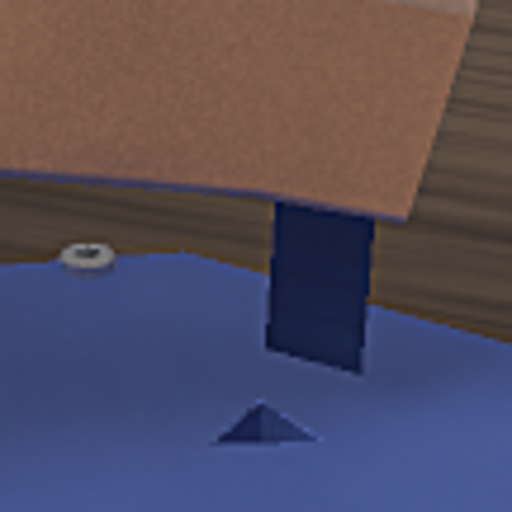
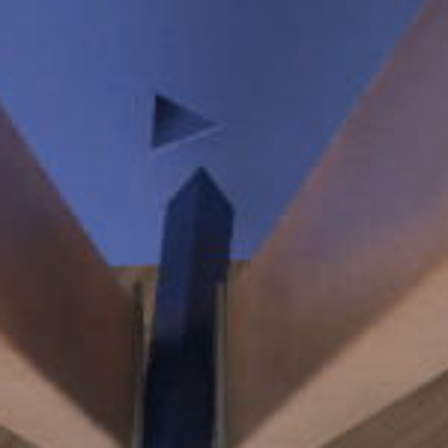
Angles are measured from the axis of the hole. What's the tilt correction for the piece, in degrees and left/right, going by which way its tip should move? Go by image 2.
6.8° left
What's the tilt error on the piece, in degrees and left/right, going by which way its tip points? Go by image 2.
6.8° right
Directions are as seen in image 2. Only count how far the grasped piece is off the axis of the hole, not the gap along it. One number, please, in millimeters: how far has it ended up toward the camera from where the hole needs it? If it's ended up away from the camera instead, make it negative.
-7 mm
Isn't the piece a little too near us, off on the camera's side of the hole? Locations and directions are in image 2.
No
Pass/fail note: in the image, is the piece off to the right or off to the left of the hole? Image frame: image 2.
Off to the right
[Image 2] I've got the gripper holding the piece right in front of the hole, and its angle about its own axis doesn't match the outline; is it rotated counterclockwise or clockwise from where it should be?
It's rotated 25.6° clockwise from where it should be.
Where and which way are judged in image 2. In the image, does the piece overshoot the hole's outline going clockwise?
Yes.
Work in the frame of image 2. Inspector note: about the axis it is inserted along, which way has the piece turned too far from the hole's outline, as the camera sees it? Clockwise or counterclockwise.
clockwise
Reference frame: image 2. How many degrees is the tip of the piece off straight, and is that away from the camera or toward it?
2.5°, toward the camera
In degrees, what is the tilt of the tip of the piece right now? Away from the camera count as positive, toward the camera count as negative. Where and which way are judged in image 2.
-2.5°
